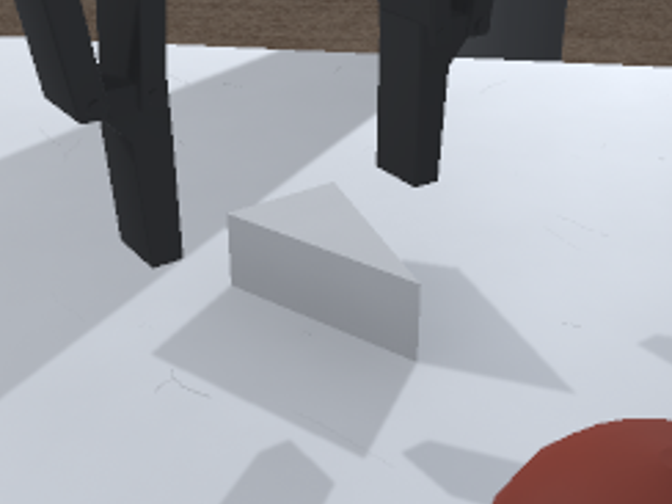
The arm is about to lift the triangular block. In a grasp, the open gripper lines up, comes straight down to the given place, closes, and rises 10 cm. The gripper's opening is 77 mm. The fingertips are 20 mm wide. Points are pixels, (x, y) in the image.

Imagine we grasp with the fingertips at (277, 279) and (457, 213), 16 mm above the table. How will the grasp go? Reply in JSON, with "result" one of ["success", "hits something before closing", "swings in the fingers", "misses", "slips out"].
{"result": "success"}
